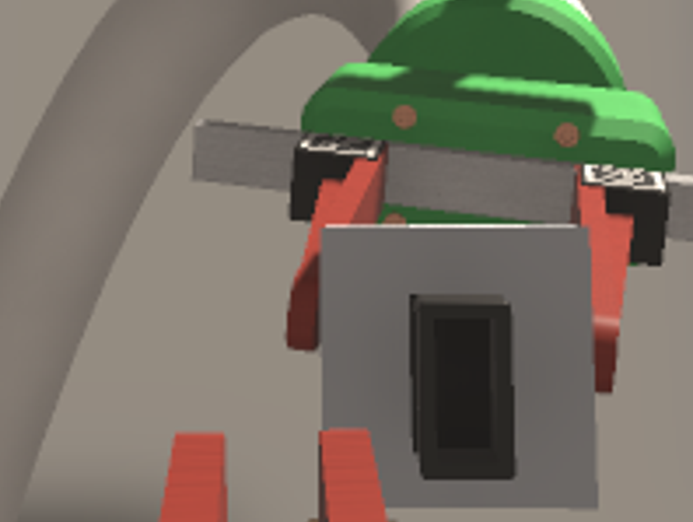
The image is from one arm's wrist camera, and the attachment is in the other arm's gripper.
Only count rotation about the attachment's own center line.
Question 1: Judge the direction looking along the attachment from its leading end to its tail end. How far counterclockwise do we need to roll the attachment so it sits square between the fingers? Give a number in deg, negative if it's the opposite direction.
-7
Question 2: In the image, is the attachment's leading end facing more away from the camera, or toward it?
toward
